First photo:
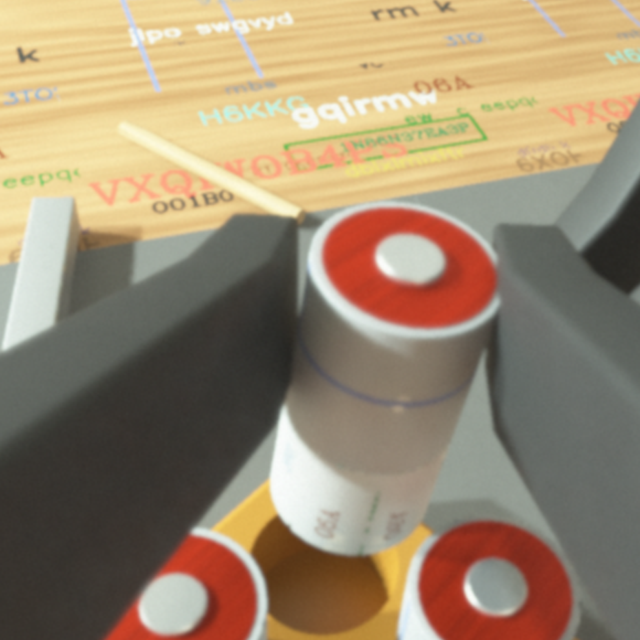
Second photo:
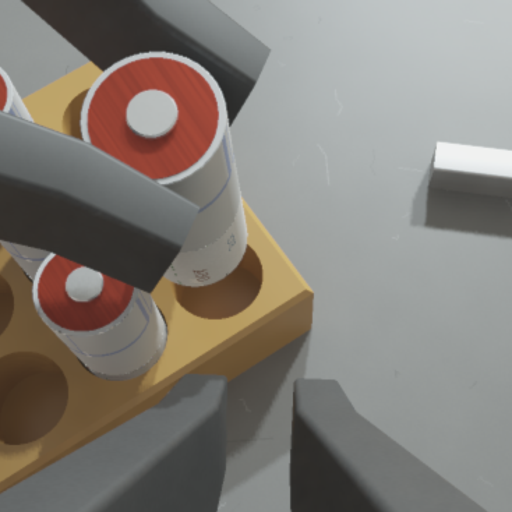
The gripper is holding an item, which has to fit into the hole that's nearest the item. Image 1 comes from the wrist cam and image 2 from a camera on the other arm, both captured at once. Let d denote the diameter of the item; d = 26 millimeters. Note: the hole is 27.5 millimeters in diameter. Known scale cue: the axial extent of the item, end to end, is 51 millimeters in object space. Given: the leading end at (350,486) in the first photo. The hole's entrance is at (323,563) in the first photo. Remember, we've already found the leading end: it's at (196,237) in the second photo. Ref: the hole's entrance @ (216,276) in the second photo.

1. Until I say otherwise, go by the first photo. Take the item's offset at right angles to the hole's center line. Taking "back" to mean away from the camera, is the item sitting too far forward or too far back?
too far forward
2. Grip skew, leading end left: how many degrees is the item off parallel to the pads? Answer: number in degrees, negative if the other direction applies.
10
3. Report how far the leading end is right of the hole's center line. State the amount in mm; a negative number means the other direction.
3.4
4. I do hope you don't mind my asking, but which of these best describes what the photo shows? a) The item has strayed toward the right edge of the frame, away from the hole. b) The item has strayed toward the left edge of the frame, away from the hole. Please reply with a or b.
a
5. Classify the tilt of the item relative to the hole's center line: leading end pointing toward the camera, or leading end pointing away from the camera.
Toward
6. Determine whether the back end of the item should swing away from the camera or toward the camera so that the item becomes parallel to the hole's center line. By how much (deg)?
Toward, 2°
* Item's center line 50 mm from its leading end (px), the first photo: (410,263)
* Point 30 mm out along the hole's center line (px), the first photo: (330,469)
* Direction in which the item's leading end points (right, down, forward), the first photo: [-0.21, 0.72, 0.66]
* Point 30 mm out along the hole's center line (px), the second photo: (201,220)
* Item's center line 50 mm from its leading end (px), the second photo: (152,117)
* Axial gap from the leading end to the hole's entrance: 26.8 mm
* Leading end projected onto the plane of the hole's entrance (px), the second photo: (209,285)
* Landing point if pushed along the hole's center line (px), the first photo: (342,568)
